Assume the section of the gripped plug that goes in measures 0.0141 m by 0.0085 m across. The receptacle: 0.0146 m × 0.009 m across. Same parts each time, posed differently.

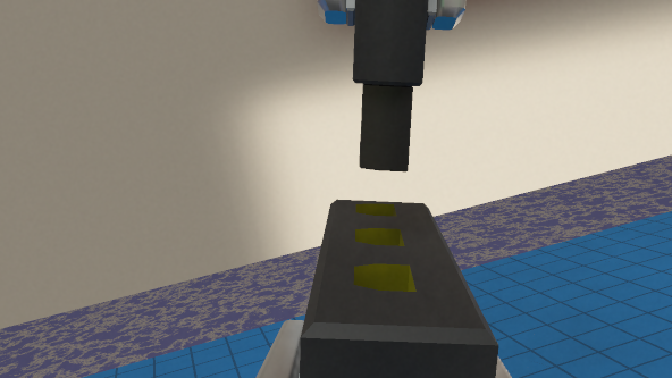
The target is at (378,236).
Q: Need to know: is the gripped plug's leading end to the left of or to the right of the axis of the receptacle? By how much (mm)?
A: 0.0 mm
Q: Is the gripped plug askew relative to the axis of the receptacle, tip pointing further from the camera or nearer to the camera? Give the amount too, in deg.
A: 0°
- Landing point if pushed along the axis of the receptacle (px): (378,236)

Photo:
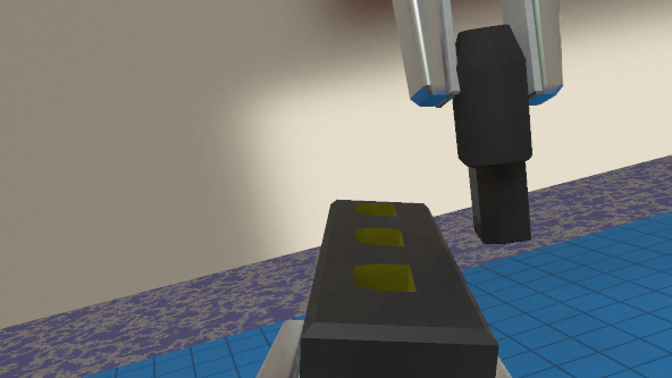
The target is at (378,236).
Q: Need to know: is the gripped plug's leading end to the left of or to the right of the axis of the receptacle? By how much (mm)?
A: 23.1 mm right
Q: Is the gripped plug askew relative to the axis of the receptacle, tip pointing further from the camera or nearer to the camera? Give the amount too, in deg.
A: 2° further
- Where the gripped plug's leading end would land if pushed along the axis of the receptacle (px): (500,241)

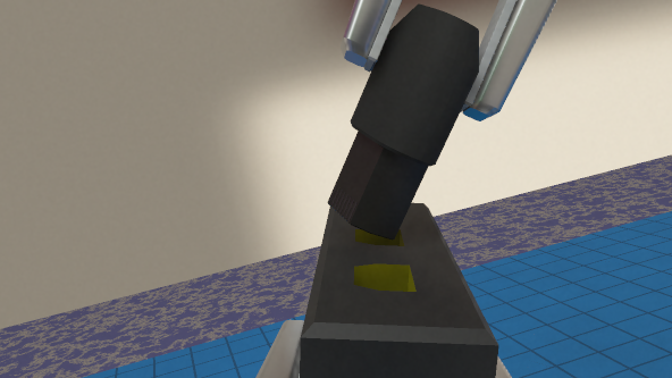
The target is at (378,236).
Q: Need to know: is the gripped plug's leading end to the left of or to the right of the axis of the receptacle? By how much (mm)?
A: 4.1 mm left
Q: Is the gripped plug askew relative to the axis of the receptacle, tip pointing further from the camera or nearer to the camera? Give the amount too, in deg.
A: 1° further
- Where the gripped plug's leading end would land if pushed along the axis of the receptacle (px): (356,242)

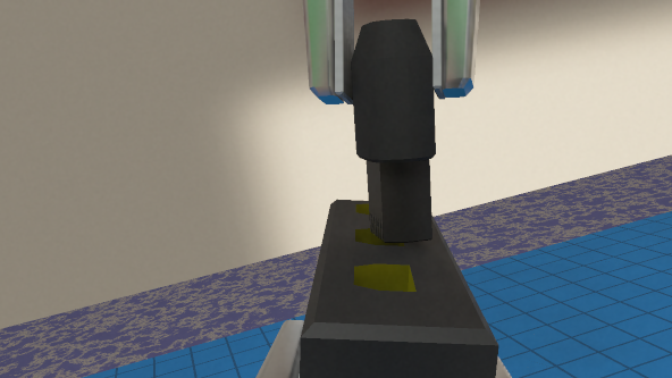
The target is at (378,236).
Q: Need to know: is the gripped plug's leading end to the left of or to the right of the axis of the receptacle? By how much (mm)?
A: 3.8 mm right
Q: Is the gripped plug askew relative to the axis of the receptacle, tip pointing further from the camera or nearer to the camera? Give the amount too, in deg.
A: 1° nearer
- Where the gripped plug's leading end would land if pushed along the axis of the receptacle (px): (398,239)

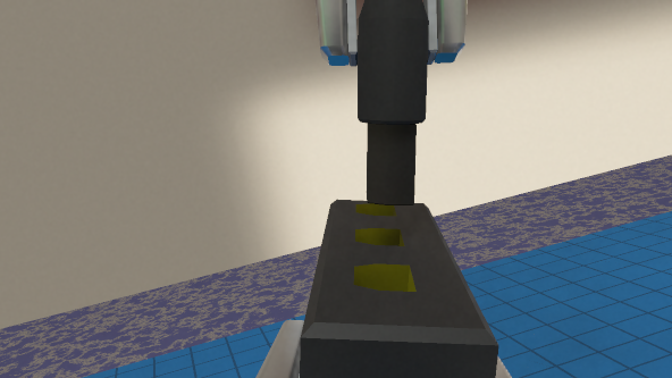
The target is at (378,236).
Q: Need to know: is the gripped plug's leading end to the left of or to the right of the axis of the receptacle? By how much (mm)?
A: 1.6 mm right
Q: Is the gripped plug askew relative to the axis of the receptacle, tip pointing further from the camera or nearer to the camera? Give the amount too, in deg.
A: 0°
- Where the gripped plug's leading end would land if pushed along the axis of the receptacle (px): (387,234)

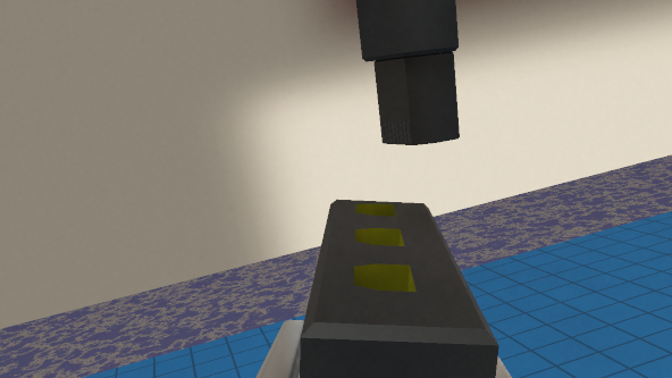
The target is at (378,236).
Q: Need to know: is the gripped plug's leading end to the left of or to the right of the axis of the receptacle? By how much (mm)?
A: 6.0 mm right
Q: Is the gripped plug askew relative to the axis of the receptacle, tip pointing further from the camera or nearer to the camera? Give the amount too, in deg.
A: 1° further
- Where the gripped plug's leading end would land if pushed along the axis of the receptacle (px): (410,240)

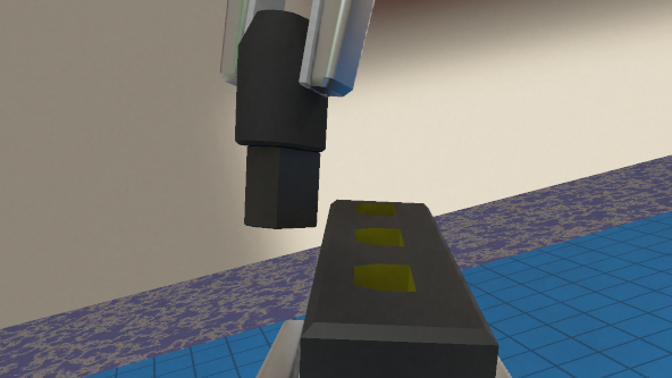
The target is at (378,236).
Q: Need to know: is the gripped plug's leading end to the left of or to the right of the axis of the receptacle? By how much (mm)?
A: 19.0 mm left
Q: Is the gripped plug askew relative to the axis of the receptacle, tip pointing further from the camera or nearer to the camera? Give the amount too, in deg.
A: 9° nearer
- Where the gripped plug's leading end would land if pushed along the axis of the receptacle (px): (278,232)

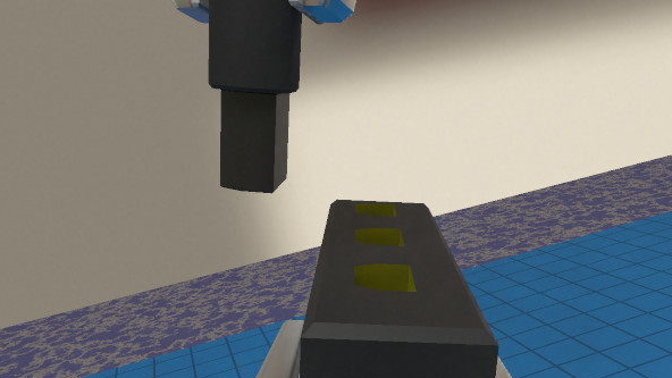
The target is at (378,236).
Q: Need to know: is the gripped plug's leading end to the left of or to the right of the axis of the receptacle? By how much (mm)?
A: 21.8 mm left
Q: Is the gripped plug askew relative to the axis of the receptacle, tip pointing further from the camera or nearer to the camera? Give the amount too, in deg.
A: 1° further
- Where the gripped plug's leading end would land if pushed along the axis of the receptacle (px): (253,256)
